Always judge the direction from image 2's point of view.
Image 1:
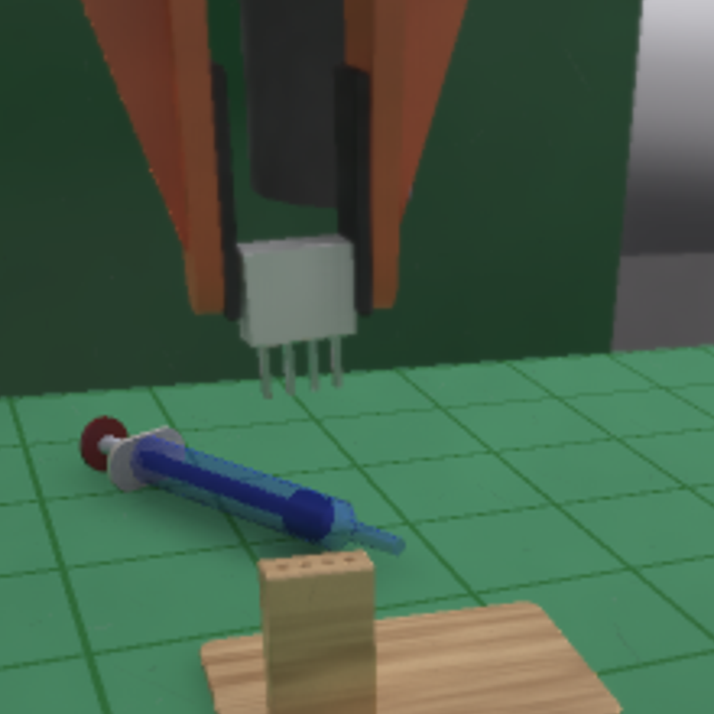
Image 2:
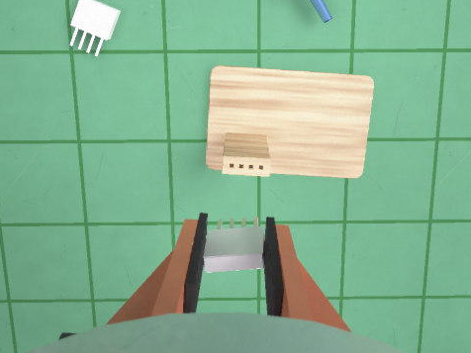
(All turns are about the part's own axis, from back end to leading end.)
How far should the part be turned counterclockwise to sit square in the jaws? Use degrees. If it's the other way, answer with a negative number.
-10.0

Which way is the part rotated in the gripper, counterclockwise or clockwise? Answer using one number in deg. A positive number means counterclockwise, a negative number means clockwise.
10.0
